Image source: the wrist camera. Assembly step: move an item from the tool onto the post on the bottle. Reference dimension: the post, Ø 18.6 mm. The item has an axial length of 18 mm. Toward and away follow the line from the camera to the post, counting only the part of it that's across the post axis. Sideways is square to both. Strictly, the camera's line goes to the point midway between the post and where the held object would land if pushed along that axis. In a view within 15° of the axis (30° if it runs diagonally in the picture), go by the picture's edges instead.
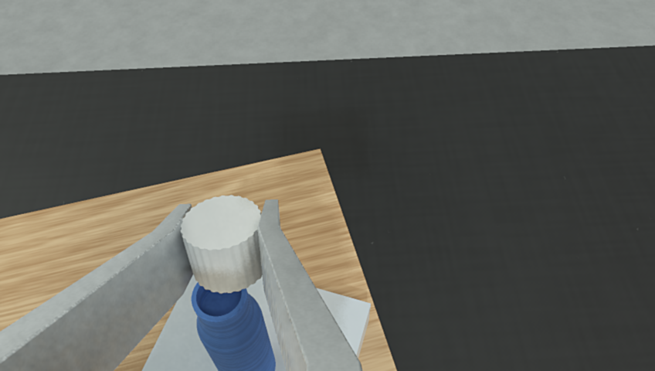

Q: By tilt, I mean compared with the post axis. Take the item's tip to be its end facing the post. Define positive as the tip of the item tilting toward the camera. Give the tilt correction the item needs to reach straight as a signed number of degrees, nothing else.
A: -15

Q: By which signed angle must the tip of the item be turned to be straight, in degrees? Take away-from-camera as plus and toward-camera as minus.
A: +15°
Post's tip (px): [218, 294]
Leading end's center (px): [231, 263]
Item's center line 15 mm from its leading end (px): [222, 228]
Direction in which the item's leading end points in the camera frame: [0.05, 0.78, 0.62]
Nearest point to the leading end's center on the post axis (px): [208, 269]
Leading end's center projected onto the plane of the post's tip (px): [239, 289]
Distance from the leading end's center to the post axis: 7.1 mm
